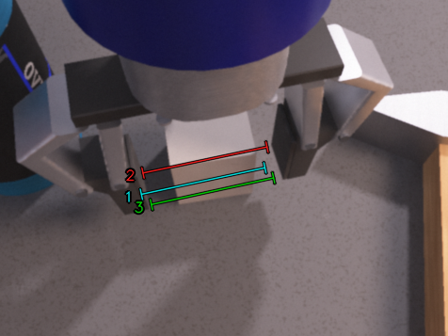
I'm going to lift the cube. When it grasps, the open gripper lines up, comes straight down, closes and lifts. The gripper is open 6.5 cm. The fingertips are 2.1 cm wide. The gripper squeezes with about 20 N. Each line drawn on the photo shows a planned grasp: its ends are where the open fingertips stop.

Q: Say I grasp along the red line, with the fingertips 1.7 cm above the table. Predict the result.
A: It's held firmly, and lifts cleanly.
